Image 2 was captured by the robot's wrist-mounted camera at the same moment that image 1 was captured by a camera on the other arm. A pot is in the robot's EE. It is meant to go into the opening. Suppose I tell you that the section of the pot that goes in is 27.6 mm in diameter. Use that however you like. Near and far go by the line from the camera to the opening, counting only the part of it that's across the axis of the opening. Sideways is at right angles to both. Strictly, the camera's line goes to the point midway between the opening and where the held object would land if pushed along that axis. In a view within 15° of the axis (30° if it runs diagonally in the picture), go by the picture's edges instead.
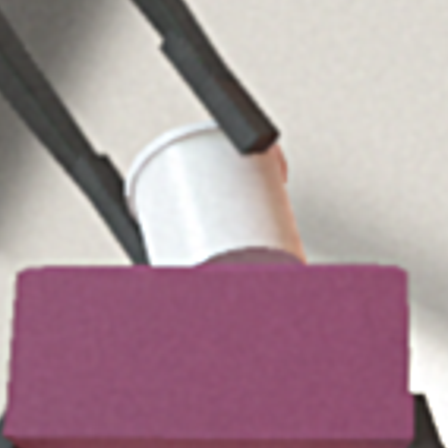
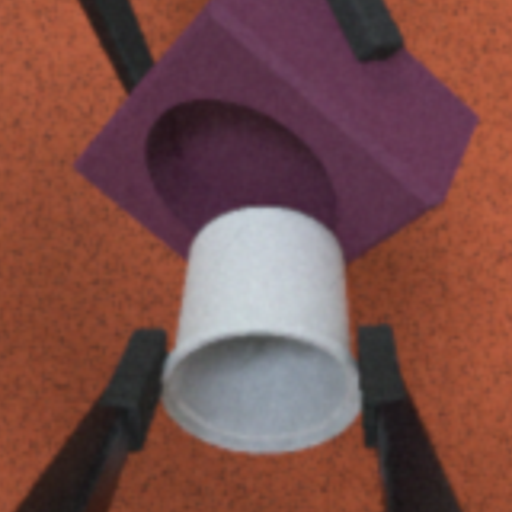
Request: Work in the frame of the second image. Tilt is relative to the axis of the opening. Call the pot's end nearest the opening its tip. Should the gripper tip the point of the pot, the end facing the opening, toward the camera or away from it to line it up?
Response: Toward the camera
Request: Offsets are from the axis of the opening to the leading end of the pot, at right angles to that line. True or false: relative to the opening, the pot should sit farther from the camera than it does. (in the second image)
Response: False
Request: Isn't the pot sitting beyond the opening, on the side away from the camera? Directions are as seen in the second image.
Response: Yes
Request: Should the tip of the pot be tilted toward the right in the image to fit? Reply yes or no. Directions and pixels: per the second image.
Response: yes
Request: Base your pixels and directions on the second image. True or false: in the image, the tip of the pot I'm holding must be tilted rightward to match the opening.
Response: True
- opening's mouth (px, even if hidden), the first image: (217, 314)
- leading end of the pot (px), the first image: (237, 295)
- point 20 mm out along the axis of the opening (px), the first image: (220, 205)
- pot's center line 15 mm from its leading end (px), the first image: (221, 233)
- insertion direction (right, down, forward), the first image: [0.00, 0.96, -0.27]
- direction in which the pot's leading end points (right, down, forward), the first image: [0.24, 0.82, -0.52]
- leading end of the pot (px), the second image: (266, 264)
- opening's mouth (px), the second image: (238, 186)
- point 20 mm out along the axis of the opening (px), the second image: (189, 261)
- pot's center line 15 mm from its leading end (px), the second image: (264, 327)
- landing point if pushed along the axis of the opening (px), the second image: (282, 235)
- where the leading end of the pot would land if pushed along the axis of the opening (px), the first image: (237, 335)
